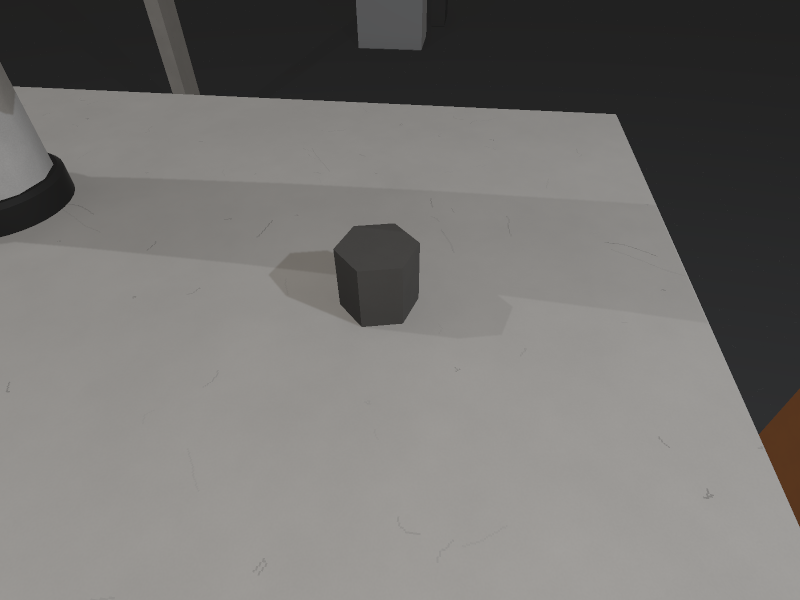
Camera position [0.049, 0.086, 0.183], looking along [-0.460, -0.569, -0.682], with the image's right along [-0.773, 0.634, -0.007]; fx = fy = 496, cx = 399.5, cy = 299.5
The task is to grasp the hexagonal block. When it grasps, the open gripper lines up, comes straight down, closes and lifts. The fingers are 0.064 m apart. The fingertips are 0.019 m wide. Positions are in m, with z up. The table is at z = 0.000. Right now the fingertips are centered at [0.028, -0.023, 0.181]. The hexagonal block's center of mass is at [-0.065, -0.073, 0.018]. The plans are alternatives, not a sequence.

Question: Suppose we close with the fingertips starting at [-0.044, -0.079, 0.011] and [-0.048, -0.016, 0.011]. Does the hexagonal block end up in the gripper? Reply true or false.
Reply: false

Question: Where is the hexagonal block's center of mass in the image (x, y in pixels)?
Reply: [378, 274]

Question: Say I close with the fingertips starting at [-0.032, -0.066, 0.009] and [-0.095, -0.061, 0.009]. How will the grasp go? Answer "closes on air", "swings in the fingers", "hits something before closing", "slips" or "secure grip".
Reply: secure grip

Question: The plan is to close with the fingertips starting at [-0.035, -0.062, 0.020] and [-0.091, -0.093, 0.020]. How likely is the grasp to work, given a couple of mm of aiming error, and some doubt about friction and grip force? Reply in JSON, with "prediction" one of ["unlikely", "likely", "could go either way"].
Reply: {"prediction": "likely"}

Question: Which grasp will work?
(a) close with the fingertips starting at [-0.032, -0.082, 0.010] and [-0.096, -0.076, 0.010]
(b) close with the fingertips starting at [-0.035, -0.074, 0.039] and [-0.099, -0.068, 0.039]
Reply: (a)
